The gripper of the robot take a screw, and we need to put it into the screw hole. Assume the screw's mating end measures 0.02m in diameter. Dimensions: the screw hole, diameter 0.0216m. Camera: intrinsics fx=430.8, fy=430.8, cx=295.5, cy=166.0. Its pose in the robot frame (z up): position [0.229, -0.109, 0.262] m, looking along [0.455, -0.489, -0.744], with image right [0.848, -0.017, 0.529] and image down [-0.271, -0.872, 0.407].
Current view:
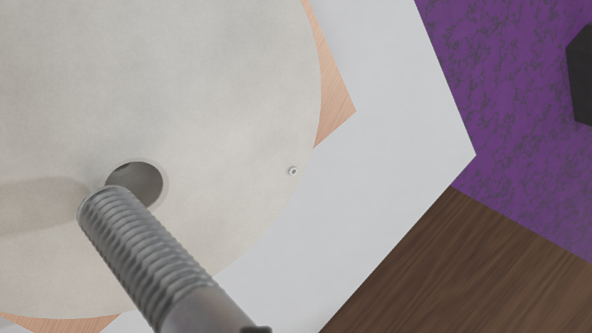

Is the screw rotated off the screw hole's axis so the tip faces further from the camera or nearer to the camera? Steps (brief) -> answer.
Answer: If it were straight, the screw would be seen about 31° from end-on
It's seen about 38° from end-on
Its back end leans 38 - 31 = 7° further from the camera, so its tip points nearer to the camera
Answer: Nearer
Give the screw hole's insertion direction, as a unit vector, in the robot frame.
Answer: [0.00, 0.00, -1.00]
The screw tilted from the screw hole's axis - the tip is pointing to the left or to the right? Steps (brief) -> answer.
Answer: Tip at [106, 209]
50 mm back along its center line: [180, 299]
If it were straight, that would be at [146, 304]
The difference has a component of 32.6 px to the right
At about 4.16 px/mm, that's 32.6 / 4.16 = 7.8 mm
Its back end leans asin(7.8 / 50) = 9° that way, so its tip points to the left
Answer: Left
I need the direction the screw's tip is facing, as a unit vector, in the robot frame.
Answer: [-0.17, 0.08, -0.98]
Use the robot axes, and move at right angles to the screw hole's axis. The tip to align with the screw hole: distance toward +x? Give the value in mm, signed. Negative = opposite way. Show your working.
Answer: Move to the right ≈ 11.6 mm, along [0.99, 0.16, 0.00]
Move further from the camera ≈ 3.8 mm, along [0.16, -0.99, 0.00]
x: 11.6 × 0.99 + 3.8 × 0.16 = 12.1 mm
Answer: 12.1
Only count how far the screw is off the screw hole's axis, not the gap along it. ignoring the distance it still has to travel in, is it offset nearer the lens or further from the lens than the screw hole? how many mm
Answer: nearer the lens, 3.8 mm
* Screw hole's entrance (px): [135, 189]
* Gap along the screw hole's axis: 11.0 mm
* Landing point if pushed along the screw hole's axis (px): [100, 194]
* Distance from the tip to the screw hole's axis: 12.2 mm
